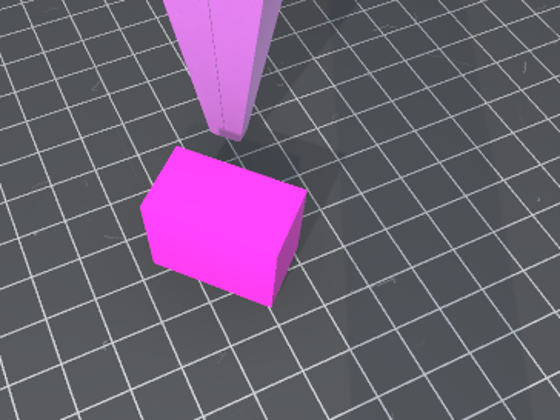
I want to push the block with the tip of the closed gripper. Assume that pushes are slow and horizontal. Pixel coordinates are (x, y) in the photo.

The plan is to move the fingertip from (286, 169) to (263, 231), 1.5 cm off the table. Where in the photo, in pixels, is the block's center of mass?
(225, 229)

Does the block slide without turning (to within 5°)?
No.
